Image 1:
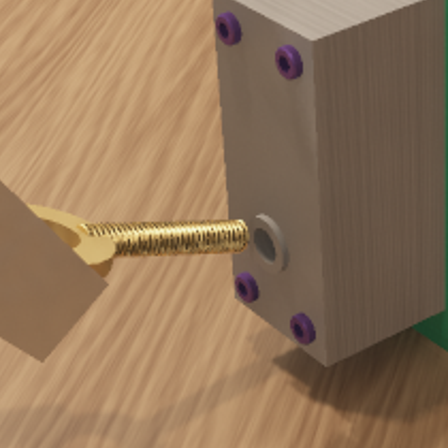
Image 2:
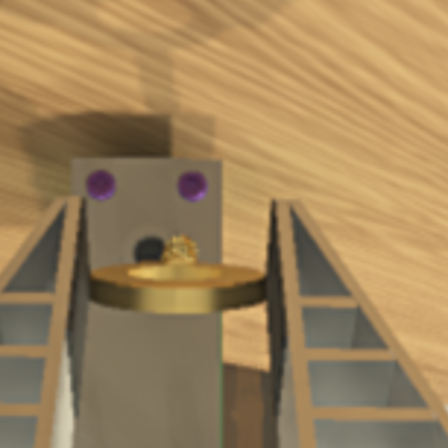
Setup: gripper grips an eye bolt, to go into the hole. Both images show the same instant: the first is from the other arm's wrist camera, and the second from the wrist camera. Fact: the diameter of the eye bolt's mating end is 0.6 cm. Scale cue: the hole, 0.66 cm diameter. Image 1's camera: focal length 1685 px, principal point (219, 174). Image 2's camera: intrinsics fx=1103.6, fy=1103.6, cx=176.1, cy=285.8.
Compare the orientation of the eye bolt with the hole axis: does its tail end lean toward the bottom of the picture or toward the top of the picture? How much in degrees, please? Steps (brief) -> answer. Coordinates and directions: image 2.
Tip at (181, 250)
50 mm back along its center line: (176, 294)
If it were straight, that would be at (181, 159)
The difference has a component of 128.3 px toward the bottom of the picture
At about 7.14 px/mm, that's 128.3 / 7.14 = 18.0 mm
Its tail end leans asin(18.0 / 50) = 21° that way, so its tip points toward the top of the picture
So: 21° down
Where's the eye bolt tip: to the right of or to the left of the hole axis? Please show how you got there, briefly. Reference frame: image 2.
Tip at (181, 250), hole at (150, 252)
Gap along the axis ≈ 1.5 mm
Pushed straight in, it lands at (181, 252)
Its miss has a component of 30.1 px right
Scale that way ≈ 5.52 px/mm
Offset = 30.1 / 5.52 = 5.5 mm
So: Right
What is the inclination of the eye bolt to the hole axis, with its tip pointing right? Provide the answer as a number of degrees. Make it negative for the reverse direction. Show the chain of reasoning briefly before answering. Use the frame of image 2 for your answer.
Tip at (181, 250)
50 mm back along its center line: (176, 294)
If it were straight, that would be at (181, 159)
The difference has a component of 5.4 px left
At about 7.4 px/mm, that's 5.4 / 7.4 = 0.7 mm
Its tail end leans asin(0.7 / 50) = 1° that way, so its tip points right
So: 1
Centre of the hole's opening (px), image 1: (264, 245)
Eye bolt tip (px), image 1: (239, 236)
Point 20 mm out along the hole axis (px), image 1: (168, 287)
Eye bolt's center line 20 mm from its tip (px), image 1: (147, 239)
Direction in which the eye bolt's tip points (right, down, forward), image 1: [0.78, 0.00, 0.62]
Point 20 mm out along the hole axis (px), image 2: (147, 222)
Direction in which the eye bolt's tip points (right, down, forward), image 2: [0.02, -0.15, 0.99]
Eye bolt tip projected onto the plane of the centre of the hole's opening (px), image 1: (246, 233)
